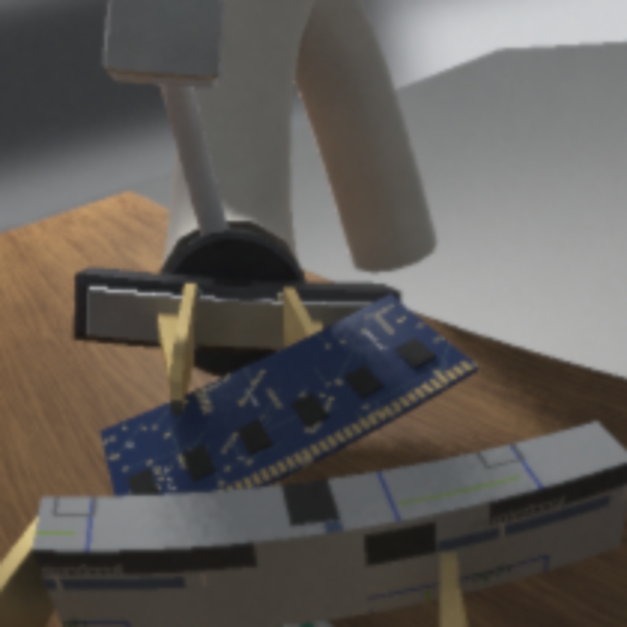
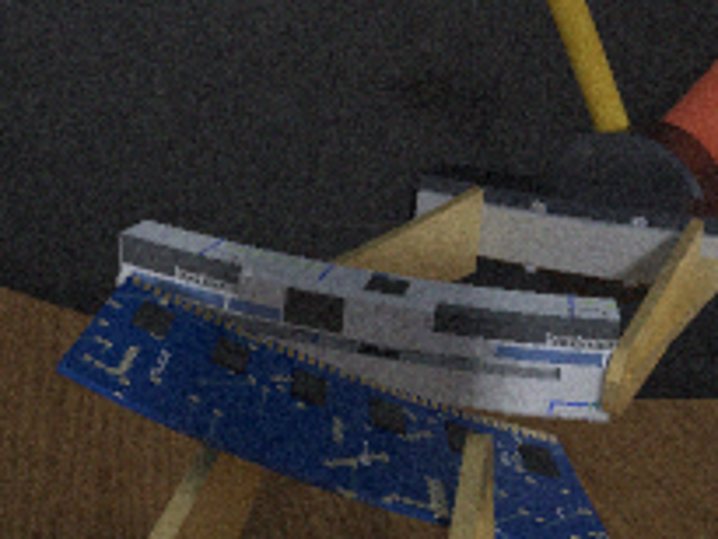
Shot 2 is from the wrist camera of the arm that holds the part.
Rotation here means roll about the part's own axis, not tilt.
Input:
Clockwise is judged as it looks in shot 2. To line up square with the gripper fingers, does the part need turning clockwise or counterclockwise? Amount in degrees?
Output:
counterclockwise, 25°
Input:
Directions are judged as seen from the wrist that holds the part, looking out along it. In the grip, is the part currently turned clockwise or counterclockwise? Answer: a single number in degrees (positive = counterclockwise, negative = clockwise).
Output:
-25
